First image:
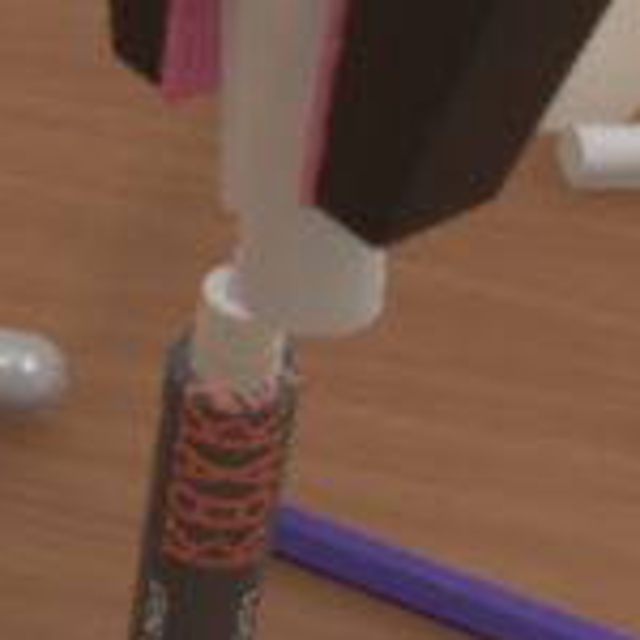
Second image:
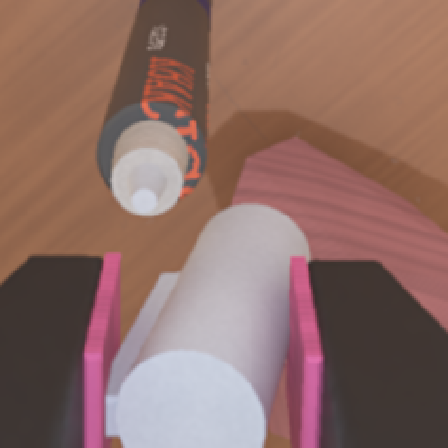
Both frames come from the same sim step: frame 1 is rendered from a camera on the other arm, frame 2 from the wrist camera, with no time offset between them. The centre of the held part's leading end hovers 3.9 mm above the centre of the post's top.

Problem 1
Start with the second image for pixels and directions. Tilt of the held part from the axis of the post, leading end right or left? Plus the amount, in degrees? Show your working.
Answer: Leading end at (253, 257)
30 mm back along its center line: (202, 389)
If it were straight, that would be at (263, 393)
The difference has a component of 61.2 px left
At about 10.89 px/mm, that's 61.2 / 10.89 = 5.6 mm
Its rear end leans asin(5.6 / 30) = 11° that way, so its leading end points right
Answer: 11° right
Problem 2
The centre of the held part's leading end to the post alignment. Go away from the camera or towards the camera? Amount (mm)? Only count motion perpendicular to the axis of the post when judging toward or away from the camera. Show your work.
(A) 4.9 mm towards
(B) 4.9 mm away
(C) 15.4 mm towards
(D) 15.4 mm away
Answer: The second image: leading end at (253, 257), post at (144, 200)
The first image: leading end at (309, 300), post at (254, 243)
Let g be the gap along the axis, d the offset away from the second image's camera, and s the offset to the right in the second image
s ≈ 13.1 mm
In the second image it looks 4.5 mm out along the axis: 0.37 g + 0.92 d - 0.11 s = 4.5
In the first image it looks -4.3 mm out along the axis: 0.81 g - 0.42 d - 0.41 s = -4.3
Solving: g = 3.9 mm, d = 4.9 mm
Answer: A
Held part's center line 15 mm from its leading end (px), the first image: (312, 153)
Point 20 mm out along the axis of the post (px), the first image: (281, 75)
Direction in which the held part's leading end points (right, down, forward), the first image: [0.02, 0.94, 0.33]
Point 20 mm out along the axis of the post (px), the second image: (132, 273)
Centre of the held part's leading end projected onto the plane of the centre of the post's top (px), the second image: (252, 243)
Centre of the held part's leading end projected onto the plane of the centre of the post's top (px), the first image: (303, 332)
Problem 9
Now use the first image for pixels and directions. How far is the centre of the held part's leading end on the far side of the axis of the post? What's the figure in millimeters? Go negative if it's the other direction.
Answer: -12.5
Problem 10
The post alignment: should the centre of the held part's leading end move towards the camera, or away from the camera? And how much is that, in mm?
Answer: 12.5 mm away
